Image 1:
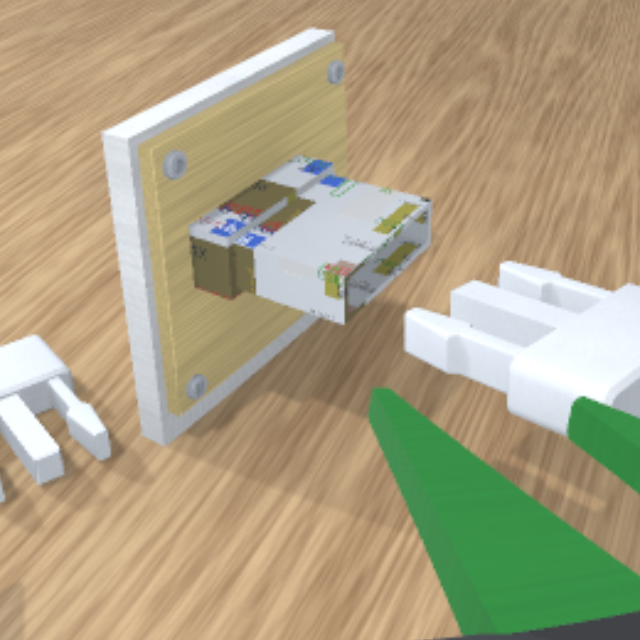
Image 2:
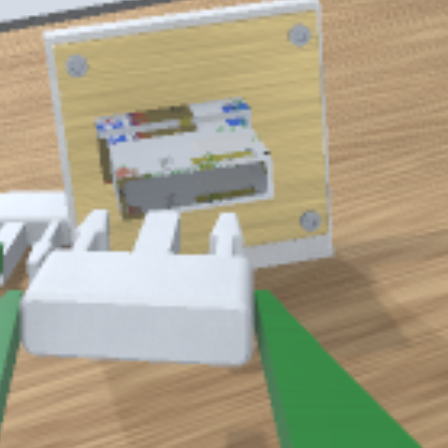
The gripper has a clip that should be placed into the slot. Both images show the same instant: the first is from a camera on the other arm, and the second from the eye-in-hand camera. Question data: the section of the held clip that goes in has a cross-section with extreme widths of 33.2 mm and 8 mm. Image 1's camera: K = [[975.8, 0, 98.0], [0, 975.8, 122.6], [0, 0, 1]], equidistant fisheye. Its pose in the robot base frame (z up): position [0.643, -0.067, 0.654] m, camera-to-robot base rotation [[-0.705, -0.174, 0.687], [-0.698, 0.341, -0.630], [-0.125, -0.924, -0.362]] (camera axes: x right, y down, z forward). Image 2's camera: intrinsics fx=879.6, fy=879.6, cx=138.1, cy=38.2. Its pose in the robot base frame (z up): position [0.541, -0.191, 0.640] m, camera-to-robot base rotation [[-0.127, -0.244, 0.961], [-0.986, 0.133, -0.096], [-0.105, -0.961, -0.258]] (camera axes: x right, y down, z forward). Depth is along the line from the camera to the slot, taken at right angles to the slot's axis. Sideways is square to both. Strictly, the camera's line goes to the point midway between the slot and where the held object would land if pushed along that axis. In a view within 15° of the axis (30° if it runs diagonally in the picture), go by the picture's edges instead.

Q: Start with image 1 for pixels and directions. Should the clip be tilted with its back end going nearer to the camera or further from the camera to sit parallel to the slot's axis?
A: Further
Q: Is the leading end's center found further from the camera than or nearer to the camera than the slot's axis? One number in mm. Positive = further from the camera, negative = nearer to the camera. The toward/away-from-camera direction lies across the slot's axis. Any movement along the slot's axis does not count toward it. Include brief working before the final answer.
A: Image 1: leading end at (460, 304), slot at (390, 259)
Image 2: leading end at (164, 229), slot at (196, 187)
Let g be the gap along the axis, d the offset away from image 1's camera, and s the offset downward in image 1
s ≈ 4.7 mm
In image 1 it looks 15.0 mm out along the axis: 0.91 g + 0.42 d - 0.01 s = 15.0
In image 2 it looks -9.7 mm across the axis (right is positive): 0.61 d - 0.79 s = -9.7
Solving: g = 21.1 mm, d = -9.8 mm
Final answer: -9.8
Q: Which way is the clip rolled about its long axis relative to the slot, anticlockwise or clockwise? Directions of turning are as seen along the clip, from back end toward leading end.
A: Clockwise
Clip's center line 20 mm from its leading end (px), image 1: (546, 334)
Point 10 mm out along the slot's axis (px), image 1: (434, 271)
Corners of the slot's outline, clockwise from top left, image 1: (347, 279), (428, 207), (427, 241), (347, 316)
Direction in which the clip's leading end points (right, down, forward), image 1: [-0.49, -0.14, 0.86]
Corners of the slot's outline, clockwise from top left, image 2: (123, 182), (266, 160), (268, 193), (127, 215)
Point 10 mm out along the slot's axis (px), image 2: (205, 206)
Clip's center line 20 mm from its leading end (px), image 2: (152, 267)
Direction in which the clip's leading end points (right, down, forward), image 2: [0.14, -0.15, 0.98]
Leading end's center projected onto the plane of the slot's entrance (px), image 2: (150, 187)
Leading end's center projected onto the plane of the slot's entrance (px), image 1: (363, 275)
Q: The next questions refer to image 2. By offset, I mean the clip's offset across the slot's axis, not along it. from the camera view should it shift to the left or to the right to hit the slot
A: to the right
